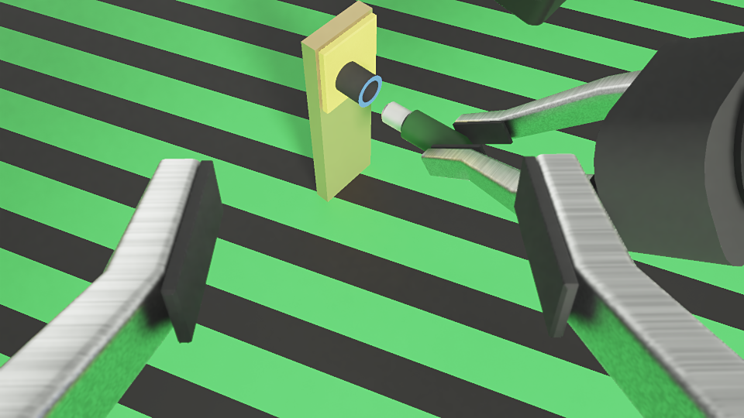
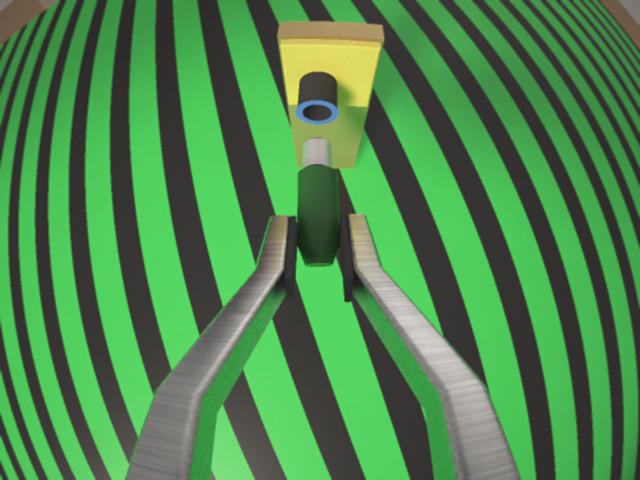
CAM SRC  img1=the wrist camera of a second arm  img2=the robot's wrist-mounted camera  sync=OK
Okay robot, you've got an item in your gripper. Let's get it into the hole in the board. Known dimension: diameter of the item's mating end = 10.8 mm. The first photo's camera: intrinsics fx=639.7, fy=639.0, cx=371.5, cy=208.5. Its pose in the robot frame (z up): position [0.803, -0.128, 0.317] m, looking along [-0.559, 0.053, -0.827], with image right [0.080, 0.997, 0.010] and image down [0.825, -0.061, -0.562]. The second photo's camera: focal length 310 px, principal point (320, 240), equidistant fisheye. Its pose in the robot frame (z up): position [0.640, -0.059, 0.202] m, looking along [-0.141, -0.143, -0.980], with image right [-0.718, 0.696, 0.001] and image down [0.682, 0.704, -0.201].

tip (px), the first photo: (386, 110)
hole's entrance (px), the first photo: (370, 91)
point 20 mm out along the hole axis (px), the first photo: (403, 112)
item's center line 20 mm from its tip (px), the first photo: (421, 130)
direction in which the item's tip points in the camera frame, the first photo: [-0.78, -0.51, 0.37]
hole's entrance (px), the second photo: (317, 112)
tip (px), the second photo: (317, 142)
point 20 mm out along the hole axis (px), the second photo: (315, 158)
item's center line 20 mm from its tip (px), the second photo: (317, 189)
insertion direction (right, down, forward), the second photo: [0.03, -0.98, 0.20]
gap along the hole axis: 9.7 mm
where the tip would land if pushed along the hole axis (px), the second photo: (317, 121)
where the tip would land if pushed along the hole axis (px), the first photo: (370, 100)
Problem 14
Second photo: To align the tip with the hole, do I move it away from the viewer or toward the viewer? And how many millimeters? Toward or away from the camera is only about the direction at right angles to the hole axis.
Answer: 6.0 mm toward
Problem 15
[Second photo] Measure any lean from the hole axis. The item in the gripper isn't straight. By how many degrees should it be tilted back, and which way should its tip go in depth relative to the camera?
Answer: 2°, tip toward the camera
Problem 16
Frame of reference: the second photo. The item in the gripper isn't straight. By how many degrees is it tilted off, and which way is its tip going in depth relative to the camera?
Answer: 2°, tip away from the camera
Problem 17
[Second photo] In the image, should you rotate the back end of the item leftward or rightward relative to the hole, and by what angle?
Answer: Leftward, 2°
